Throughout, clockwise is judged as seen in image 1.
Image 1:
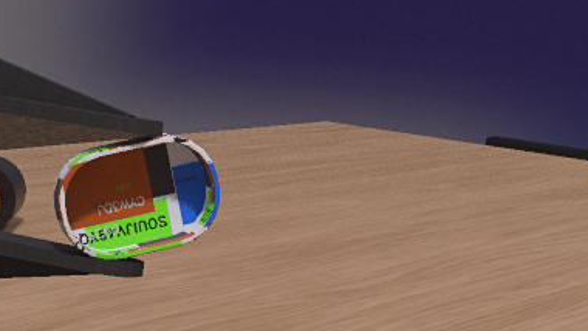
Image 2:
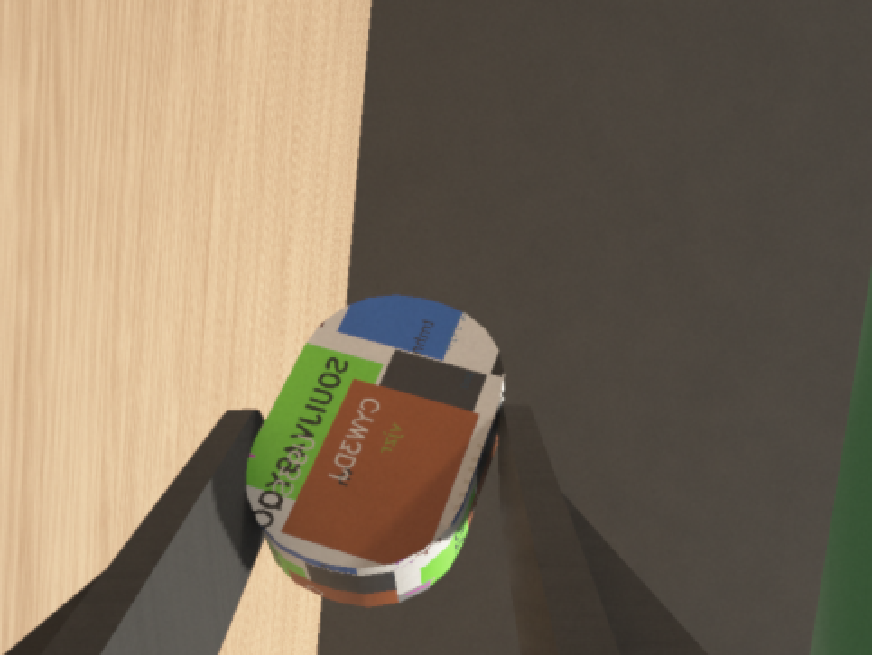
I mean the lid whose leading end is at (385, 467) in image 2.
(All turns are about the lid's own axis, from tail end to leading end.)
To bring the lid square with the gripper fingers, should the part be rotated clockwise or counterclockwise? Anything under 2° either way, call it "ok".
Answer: clockwise

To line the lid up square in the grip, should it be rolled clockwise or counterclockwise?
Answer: clockwise
